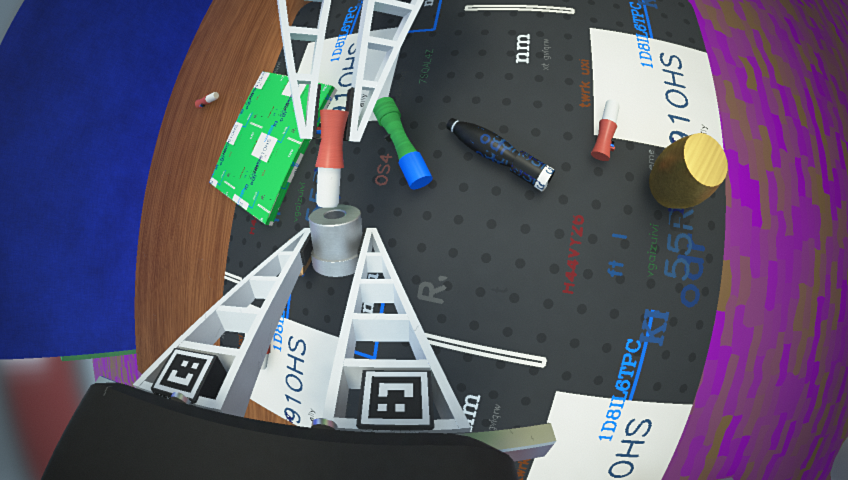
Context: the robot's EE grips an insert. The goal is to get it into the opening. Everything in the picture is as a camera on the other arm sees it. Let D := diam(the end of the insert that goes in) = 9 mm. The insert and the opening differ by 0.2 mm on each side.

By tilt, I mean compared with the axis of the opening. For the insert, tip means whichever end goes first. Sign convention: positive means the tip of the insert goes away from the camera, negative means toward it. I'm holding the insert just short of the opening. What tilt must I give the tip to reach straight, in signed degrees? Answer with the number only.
10

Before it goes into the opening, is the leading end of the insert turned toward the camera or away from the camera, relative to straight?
toward

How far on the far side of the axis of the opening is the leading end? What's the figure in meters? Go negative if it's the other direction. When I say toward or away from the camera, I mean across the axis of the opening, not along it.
-0.010

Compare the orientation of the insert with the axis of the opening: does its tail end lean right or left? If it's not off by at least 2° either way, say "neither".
Right

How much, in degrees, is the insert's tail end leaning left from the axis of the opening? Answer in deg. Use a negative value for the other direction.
-8
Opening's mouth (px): (334, 214)
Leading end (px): (327, 205)
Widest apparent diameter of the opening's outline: 21 px
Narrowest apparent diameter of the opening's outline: 8 px
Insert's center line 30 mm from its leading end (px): (332, 129)
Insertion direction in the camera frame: [-0.02, 0.88, 0.47]
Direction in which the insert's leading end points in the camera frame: [-0.11, 0.96, 0.27]
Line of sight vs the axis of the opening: 67°
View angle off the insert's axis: 79°
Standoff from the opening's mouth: 0.008 m
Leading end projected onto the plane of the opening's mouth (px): (329, 224)
